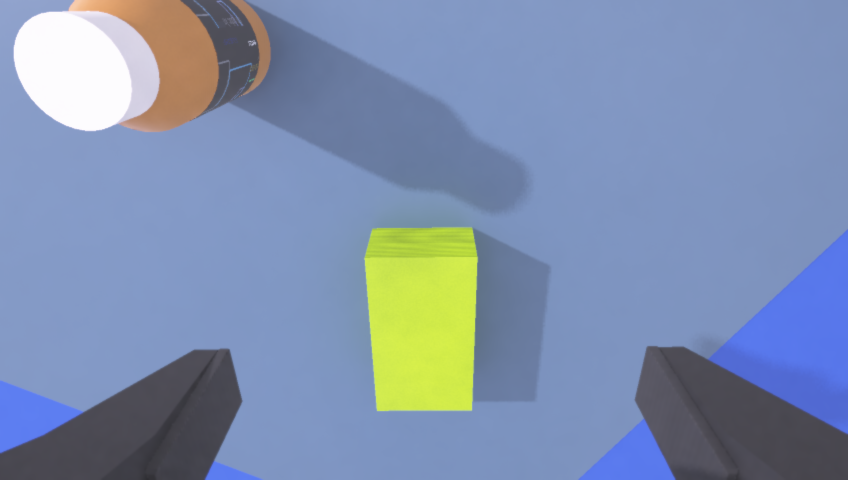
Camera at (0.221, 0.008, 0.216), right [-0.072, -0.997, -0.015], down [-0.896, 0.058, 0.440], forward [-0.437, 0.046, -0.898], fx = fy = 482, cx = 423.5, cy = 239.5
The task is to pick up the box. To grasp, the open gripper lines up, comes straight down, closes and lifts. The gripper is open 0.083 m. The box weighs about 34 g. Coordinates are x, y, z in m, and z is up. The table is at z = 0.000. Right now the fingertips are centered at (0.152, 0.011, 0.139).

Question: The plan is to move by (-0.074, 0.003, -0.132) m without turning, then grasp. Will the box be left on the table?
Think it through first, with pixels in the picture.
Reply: Open fingertips: (357, 309) and (517, 307)
Their height above the table: 0.007 m
Way in: clear.
The fingers overlap it by 0.024 m from their tips.
Width at the pads: 0.049 m
Once gripped, the pads press on it head-on.
Weight: about 34 g
Center of mass: (423, 321), 0.002 m horizontally from the middle of where it's gripped
The pads can hold that.
Answer: No.

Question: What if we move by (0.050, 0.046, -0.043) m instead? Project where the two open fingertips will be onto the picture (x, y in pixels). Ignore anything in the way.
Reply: (71, 107) and (405, 101)

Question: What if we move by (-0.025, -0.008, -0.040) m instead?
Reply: (330, 344) and (605, 342)

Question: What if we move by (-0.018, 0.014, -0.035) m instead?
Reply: (249, 343) and (535, 341)

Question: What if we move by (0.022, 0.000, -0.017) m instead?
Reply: (240, 242) and (621, 237)

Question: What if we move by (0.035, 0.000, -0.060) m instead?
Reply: (283, 135) and (573, 131)

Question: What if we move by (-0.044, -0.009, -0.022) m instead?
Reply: (330, 439) and (621, 438)
